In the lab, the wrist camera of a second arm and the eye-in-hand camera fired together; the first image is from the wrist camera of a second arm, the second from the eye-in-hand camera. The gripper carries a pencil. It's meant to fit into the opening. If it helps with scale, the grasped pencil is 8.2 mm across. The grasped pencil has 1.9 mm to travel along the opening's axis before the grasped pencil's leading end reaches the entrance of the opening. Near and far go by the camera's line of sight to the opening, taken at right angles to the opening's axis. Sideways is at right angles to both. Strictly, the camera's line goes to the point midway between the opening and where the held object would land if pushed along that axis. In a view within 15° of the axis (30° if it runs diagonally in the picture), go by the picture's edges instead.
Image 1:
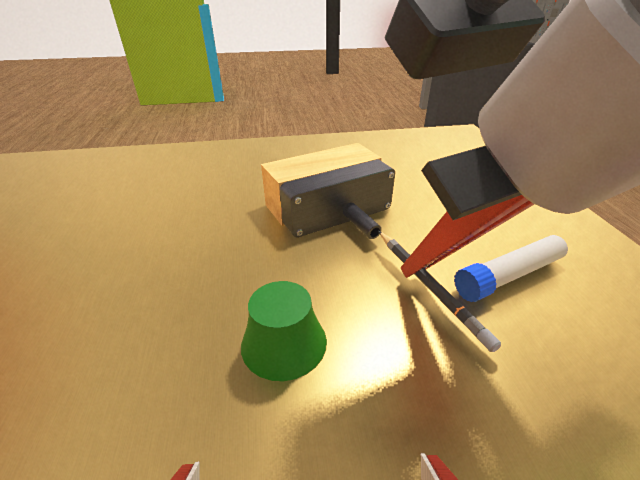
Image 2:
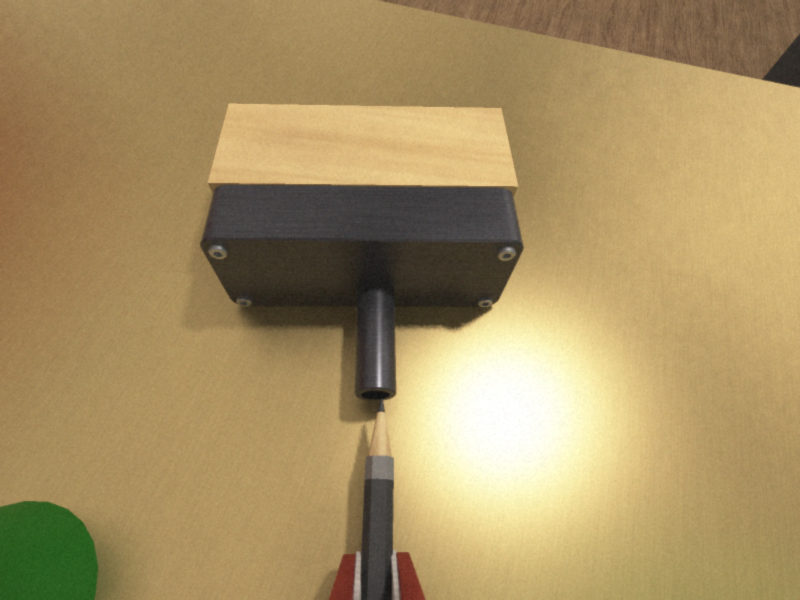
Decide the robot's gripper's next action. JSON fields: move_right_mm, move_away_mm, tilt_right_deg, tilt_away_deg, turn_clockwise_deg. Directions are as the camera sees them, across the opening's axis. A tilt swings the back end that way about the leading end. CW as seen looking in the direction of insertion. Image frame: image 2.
{"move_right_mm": -1.9, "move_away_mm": 1.8, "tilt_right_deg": 2, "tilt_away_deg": -2, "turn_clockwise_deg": 0}

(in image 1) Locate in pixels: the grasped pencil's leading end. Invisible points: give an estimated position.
(378, 231)

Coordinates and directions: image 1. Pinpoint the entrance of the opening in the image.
(375, 232)

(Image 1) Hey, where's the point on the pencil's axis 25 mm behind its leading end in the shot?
(397, 249)

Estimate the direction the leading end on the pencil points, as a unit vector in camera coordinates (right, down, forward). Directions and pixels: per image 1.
[-0.45, -0.58, 0.69]

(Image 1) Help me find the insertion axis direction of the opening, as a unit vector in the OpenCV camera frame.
[-0.47, -0.54, 0.70]

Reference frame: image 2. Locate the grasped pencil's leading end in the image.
(381, 399)

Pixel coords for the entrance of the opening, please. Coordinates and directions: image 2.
(375, 395)

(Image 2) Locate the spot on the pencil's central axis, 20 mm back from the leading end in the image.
(379, 469)

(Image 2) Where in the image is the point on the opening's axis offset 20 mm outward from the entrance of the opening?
(375, 463)

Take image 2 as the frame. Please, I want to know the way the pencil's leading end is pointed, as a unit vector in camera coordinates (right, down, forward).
[0.02, -0.88, 0.47]

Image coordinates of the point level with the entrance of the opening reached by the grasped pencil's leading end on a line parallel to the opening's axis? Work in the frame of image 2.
(381, 393)

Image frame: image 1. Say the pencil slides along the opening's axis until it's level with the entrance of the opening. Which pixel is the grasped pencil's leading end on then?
(377, 229)
